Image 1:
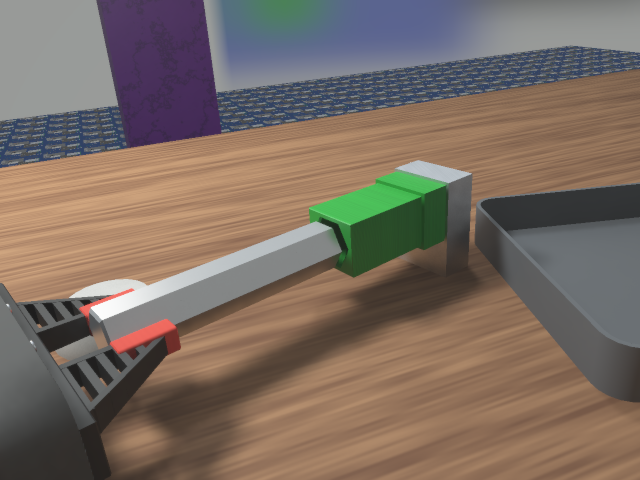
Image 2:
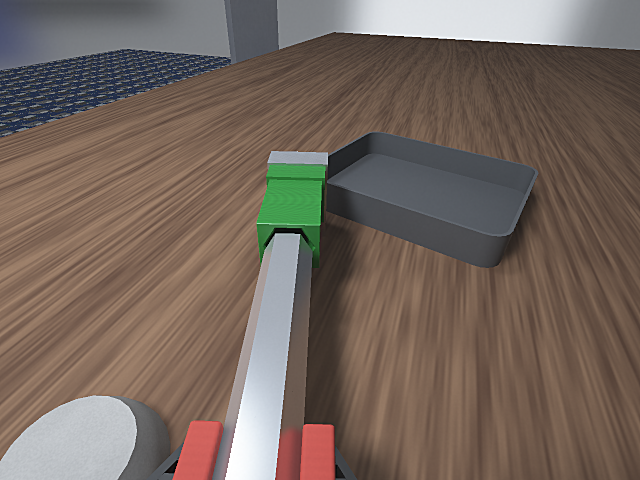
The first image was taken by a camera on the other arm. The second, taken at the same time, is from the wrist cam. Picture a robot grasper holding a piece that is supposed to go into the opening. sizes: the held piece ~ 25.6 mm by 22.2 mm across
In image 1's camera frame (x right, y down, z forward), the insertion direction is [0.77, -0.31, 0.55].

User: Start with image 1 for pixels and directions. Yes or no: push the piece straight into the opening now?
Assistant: Yes. It's lined up and straight, so push it straight in.
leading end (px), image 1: (327, 243)
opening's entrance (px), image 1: (330, 242)
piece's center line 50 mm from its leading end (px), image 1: (245, 277)
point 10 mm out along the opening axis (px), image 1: (315, 248)
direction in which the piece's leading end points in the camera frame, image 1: [0.77, -0.31, 0.56]
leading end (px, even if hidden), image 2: (288, 249)
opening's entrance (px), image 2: (289, 246)
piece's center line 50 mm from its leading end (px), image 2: (278, 320)
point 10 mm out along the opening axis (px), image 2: (287, 258)
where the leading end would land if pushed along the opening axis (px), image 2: (289, 247)
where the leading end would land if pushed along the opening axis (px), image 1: (330, 242)
